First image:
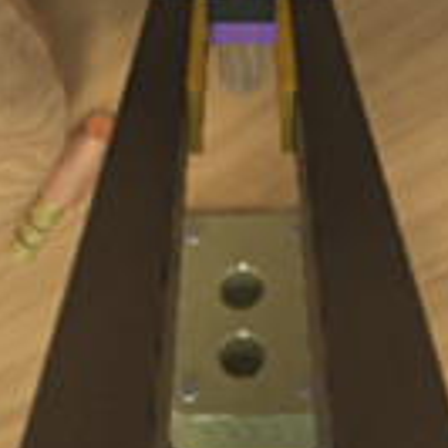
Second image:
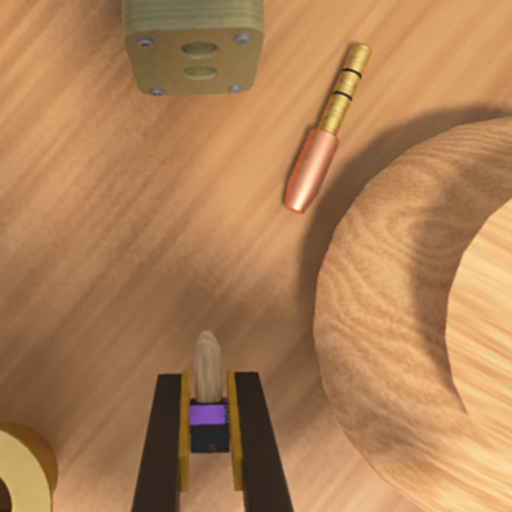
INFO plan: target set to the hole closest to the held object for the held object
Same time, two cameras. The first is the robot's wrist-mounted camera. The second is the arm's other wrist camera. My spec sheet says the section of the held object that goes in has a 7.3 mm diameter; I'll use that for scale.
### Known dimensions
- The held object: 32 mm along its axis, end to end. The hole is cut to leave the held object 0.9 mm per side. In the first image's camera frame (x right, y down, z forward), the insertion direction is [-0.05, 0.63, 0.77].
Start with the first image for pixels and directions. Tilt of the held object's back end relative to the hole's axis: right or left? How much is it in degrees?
0°

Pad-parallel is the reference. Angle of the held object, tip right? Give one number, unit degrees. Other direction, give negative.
0
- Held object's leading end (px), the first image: [242, 91]
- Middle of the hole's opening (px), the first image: [241, 287]
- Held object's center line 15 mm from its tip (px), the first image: [241, 35]
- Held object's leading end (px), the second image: [206, 330]
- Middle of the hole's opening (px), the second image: [199, 73]
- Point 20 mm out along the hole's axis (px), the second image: [201, 144]
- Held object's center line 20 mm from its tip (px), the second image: [208, 404]
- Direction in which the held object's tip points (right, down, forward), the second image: [-0.03, -1.00, 0.04]
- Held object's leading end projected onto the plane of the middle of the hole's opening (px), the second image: [199, 72]
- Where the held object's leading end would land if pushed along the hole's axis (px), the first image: [242, 290]

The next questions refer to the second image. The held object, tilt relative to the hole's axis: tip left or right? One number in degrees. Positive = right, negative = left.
0
